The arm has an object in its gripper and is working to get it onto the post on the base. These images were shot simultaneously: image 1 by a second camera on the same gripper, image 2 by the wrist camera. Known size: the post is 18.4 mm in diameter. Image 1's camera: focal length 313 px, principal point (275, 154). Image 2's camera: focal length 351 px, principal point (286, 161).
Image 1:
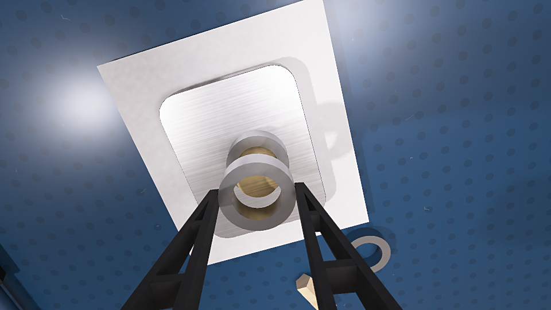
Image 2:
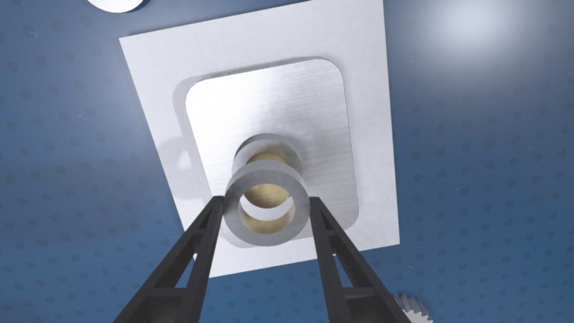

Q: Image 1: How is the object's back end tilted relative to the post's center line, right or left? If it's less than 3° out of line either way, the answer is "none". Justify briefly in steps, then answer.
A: Leading end at (257, 187)
10 mm back along its center line: (257, 200)
If it were straight, that would be at (257, 200)
The difference has a component of 0.1 px left
At about 2.7 px/mm, that's 0.1 / 2.7 = 0.0 mm
Its back end leans asin(0.0 / 10) = 0° that way
So: none
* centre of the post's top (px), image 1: (257, 178)
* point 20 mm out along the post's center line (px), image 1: (257, 202)
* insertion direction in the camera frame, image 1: [-0.05, -0.37, 0.93]
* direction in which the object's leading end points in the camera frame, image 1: [-0.04, -0.37, 0.93]
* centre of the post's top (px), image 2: (266, 187)
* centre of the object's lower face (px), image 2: (266, 197)
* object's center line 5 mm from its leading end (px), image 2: (266, 204)
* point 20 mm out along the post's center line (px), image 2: (266, 214)
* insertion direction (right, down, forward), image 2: [-0.05, -0.37, 0.93]
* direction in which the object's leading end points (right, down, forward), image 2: [-0.05, -0.37, 0.93]
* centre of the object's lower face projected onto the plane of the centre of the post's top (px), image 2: (266, 187)
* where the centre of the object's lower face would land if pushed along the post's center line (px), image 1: (257, 178)
